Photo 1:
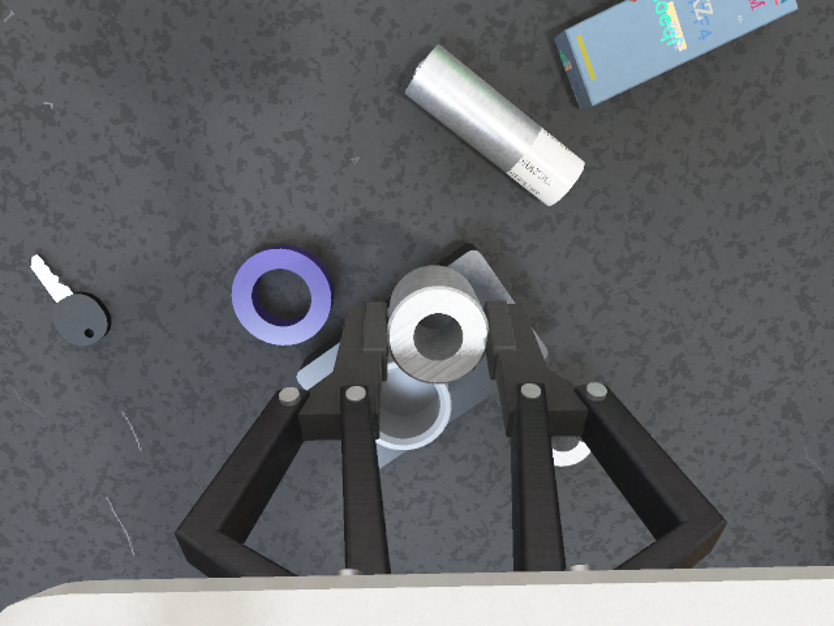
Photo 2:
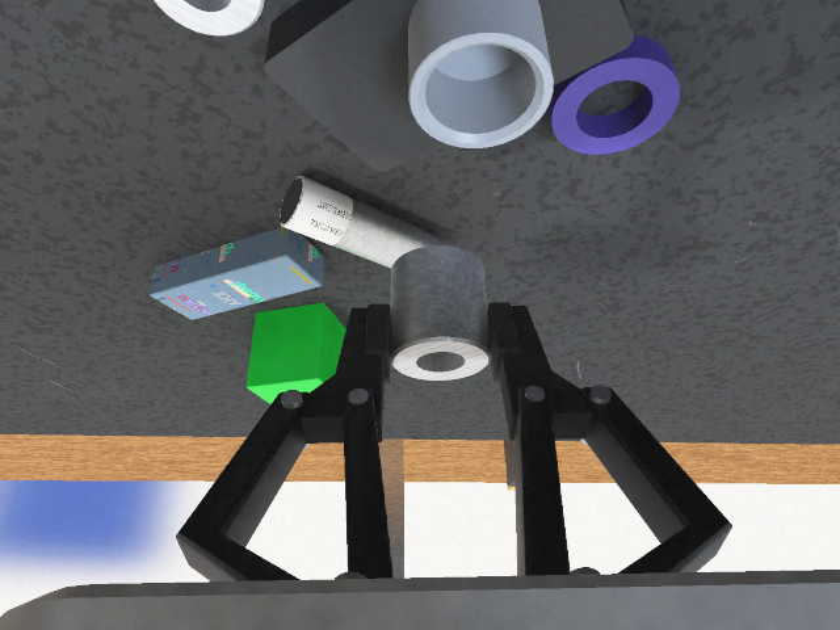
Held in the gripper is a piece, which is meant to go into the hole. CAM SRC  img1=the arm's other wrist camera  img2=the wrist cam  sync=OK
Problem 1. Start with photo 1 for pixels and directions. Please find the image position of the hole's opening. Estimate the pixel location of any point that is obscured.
(403, 406)
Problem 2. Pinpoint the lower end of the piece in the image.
(433, 308)
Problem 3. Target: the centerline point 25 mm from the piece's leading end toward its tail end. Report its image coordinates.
(437, 332)
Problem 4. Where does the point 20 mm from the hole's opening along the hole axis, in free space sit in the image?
(403, 431)
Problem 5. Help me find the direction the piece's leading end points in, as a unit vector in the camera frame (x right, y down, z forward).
[-0.02, -0.27, 0.96]
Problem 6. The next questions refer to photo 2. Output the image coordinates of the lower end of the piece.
(437, 272)
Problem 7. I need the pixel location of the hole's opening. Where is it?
(480, 97)
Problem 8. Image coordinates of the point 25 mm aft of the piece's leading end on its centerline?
(440, 349)
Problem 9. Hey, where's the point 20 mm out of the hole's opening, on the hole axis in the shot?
(486, 159)
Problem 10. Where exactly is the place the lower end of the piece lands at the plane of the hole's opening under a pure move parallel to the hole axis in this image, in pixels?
(434, 208)
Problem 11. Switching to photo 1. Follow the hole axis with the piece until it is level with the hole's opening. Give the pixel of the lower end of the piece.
(430, 291)
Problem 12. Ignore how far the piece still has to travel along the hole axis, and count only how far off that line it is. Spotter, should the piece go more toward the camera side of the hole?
No
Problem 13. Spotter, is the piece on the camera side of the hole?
Yes
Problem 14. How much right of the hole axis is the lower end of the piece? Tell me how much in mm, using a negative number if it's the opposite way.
11.7
